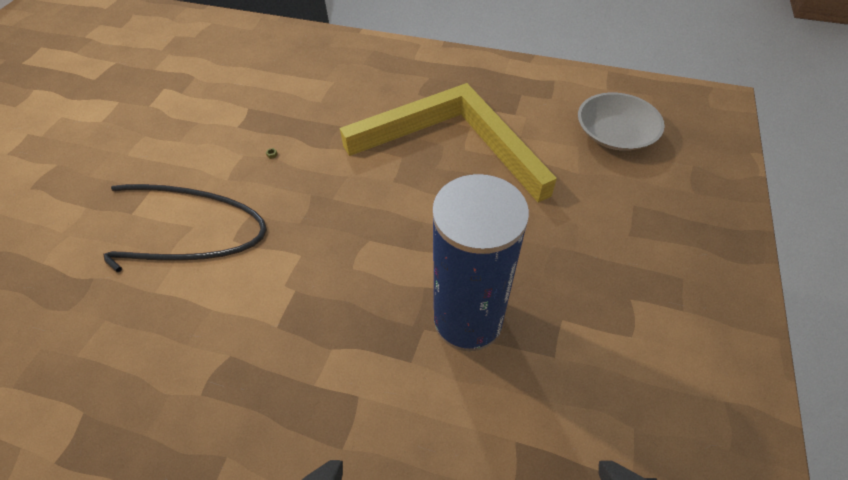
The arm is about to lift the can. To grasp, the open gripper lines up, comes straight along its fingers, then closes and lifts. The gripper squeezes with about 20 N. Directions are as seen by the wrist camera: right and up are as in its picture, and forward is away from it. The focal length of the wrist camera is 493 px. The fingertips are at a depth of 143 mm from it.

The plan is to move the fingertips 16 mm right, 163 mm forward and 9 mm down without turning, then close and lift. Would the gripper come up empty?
Yes
